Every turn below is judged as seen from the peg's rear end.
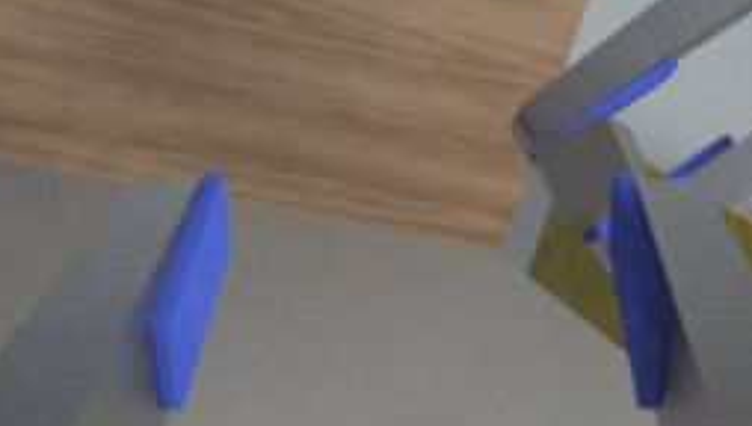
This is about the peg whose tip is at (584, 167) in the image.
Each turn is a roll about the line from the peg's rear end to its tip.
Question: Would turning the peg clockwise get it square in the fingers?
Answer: Yes

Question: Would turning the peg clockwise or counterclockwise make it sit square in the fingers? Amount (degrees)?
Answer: Clockwise, 10°
